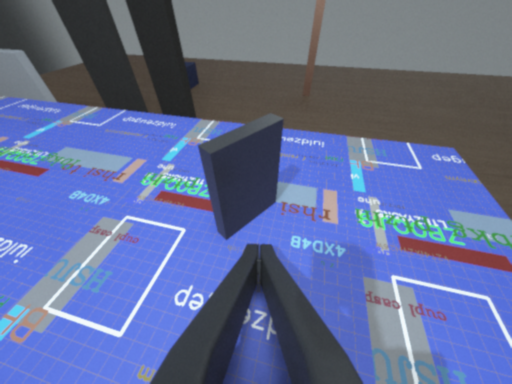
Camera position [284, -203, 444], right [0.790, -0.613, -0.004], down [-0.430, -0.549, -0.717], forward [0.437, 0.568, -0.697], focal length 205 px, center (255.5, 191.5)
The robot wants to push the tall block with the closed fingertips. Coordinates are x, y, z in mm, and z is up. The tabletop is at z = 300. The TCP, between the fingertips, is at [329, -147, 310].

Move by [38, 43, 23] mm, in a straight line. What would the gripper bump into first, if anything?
The tall block

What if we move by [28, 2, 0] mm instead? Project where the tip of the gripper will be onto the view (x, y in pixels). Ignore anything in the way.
[286, 235]

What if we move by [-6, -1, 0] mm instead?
[252, 263]

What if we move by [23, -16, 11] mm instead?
[300, 247]
